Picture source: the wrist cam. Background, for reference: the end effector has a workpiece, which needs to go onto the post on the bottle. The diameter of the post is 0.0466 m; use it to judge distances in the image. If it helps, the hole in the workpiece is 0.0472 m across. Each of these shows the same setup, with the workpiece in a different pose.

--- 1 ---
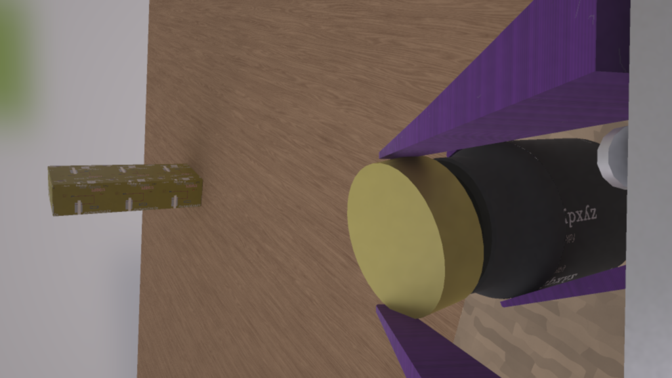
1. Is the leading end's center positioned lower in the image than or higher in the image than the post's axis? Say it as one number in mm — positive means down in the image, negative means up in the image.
0.0

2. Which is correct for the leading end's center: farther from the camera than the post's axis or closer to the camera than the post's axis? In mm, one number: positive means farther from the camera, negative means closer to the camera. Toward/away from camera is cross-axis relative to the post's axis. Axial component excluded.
0.0

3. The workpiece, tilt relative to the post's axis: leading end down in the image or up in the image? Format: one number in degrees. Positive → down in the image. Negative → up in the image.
-8

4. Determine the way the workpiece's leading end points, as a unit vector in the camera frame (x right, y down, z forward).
[0.86, -0.21, 0.47]

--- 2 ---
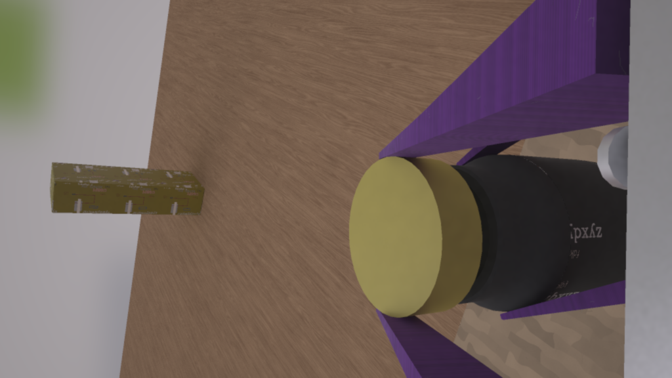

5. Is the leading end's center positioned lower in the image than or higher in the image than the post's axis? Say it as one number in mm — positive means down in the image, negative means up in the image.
0.0

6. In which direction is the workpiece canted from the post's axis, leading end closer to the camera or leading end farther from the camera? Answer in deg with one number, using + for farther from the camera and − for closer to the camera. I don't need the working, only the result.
0

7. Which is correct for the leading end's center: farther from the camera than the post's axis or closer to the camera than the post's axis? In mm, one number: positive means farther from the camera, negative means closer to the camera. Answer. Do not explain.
0.0

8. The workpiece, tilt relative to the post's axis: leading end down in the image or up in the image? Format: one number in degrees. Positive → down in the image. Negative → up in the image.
0

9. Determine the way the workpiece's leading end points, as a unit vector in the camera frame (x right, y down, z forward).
[0.88, 0.02, 0.48]

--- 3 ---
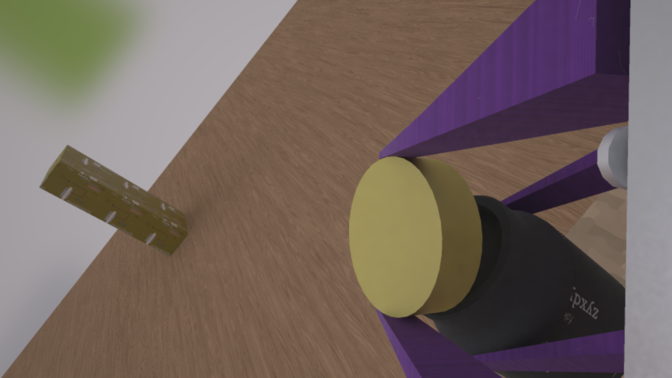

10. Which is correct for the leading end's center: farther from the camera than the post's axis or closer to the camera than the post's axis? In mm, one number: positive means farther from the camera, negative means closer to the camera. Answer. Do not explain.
+0.2

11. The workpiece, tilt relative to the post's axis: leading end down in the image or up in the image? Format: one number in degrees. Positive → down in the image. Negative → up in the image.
-28

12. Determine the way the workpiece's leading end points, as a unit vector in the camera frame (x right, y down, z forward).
[0.88, 0.02, 0.48]

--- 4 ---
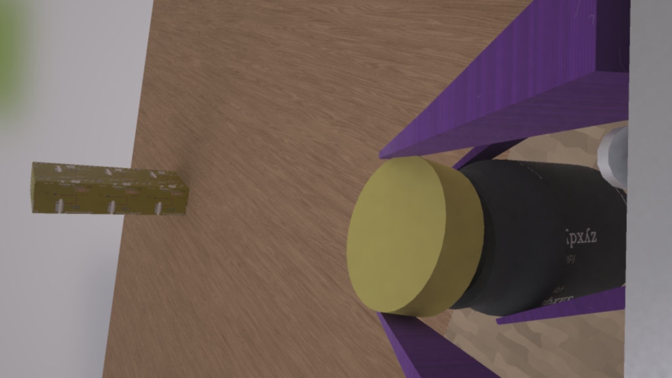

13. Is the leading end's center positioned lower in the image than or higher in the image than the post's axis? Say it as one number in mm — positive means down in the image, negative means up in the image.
0.0

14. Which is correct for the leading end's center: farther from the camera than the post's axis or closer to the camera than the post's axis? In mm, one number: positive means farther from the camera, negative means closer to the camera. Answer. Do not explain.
0.0

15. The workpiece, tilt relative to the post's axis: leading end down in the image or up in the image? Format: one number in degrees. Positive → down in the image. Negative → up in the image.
+13

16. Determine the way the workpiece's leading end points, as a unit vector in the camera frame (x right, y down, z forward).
[0.85, 0.24, 0.47]

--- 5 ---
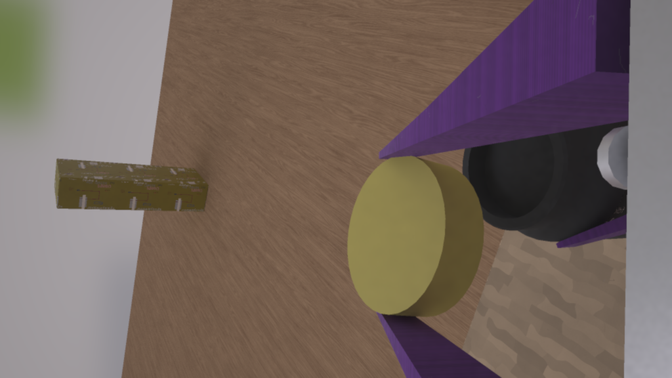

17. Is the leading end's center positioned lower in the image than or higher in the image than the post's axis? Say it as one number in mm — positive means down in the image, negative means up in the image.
+25.4

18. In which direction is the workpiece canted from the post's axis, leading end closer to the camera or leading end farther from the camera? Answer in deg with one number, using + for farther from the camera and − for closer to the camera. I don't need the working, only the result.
+1

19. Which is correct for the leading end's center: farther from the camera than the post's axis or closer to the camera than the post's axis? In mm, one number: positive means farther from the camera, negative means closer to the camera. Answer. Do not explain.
+4.1

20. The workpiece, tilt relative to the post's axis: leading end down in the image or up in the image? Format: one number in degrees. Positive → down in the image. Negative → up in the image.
+9

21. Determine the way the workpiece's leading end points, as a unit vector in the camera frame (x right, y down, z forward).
[0.86, 0.18, 0.48]

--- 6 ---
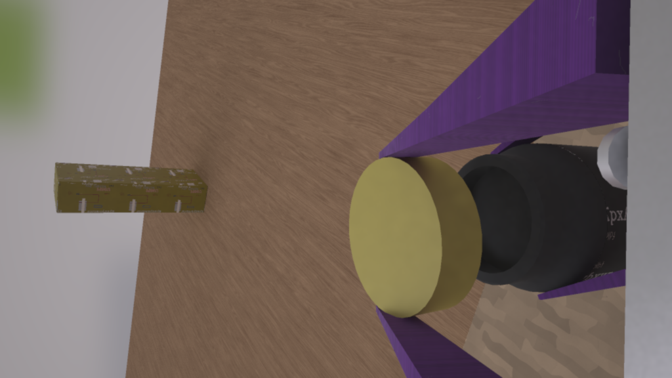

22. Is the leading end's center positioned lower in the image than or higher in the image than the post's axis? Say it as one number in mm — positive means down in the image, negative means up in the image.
+3.5

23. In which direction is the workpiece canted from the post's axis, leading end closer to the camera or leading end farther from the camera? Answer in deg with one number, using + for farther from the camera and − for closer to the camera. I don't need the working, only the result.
0

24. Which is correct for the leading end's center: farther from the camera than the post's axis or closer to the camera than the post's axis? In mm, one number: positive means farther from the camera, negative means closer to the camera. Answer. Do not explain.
+0.4

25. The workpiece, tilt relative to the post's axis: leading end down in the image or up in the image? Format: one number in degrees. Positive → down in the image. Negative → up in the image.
-2

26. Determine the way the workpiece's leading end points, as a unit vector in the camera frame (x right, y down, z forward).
[0.88, -0.04, 0.47]

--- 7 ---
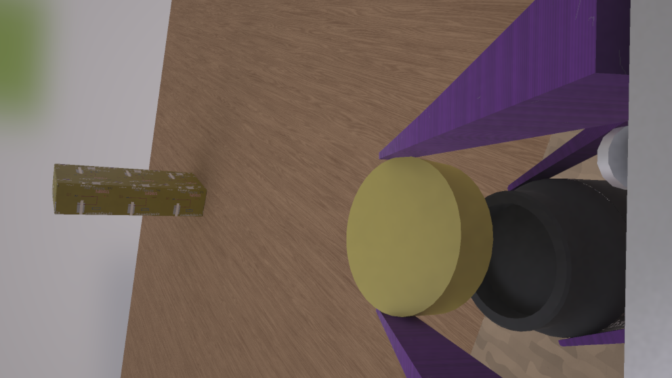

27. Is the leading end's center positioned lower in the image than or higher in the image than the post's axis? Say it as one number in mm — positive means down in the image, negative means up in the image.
-8.9

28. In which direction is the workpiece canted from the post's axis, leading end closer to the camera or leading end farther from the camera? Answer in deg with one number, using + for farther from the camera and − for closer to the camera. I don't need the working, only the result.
+9

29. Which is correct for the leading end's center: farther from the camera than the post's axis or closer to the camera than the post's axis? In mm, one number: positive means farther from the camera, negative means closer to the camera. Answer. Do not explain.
+10.5

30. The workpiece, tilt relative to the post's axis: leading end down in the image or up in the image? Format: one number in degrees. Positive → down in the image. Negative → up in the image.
+4

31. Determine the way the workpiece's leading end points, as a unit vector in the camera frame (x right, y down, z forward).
[0.79, 0.12, 0.60]

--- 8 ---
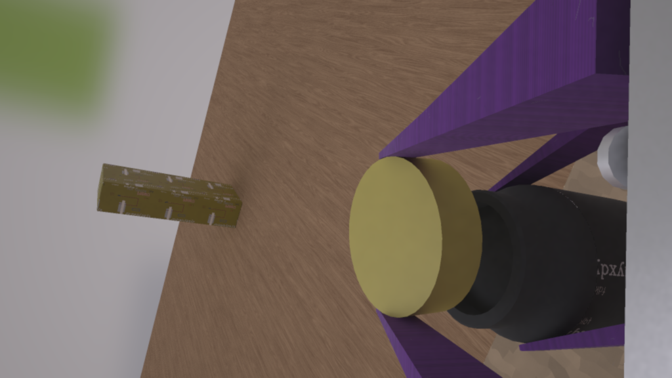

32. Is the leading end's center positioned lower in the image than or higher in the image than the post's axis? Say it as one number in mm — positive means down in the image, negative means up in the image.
-6.0

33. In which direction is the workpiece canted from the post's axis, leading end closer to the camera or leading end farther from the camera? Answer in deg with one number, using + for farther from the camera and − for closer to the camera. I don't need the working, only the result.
+4

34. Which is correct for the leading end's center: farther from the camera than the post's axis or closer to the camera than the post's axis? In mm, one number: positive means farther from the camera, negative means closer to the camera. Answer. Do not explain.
+1.6

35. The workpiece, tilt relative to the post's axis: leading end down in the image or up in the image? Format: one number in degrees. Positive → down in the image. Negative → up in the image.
-7

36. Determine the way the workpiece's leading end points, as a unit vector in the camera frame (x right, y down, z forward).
[0.88, 0.02, 0.48]
